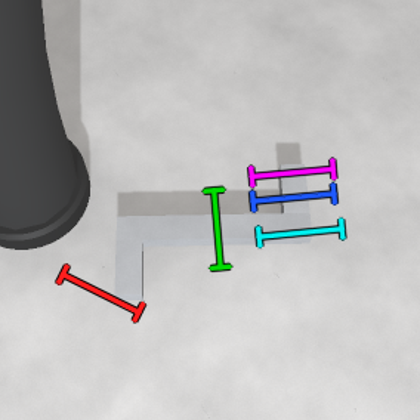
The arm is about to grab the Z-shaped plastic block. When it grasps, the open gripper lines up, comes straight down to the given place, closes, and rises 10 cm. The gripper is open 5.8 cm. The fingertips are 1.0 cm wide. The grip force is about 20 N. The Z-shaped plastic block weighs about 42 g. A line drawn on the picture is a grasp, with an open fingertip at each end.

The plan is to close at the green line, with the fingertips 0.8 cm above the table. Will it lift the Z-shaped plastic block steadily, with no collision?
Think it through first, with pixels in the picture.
Open fingertips: [213, 190] and [220, 267]
Way in: clear.
The fingers overlap it by 0.5 cm from their tips.
Width at the pads: 1.7 cm
Once gripped, the pads press on it head-on.
Weight: about 42 g
Center of mass: [213, 230], 0.3 cm horizontally from the middle of where it's gripped
The pads can hold that.
Answer: Yes.
